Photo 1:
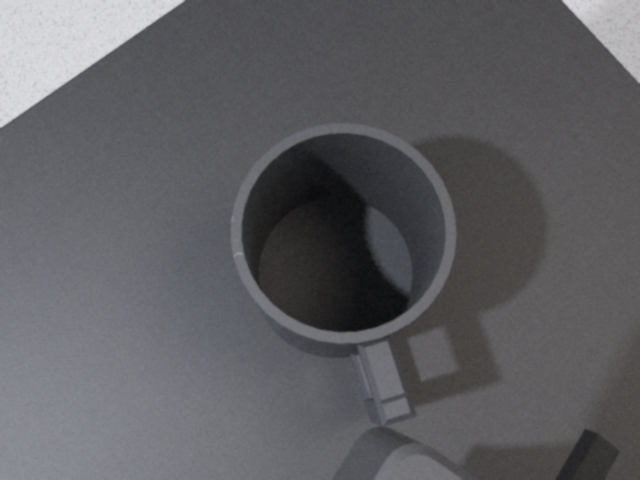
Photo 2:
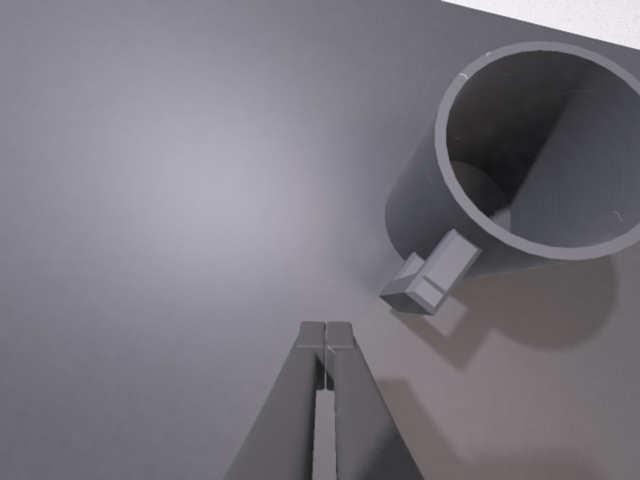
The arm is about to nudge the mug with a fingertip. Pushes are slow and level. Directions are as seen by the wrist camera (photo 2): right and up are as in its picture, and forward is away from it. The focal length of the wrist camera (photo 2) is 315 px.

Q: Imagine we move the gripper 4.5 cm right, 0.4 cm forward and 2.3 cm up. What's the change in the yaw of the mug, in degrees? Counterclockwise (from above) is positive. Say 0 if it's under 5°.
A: 10

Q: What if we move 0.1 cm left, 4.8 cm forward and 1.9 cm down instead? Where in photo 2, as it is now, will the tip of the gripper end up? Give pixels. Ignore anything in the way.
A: (321, 349)

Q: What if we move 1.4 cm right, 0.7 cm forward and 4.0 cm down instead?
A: (364, 448)

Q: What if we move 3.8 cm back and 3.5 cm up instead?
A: (329, 229)

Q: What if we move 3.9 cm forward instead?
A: (324, 313)
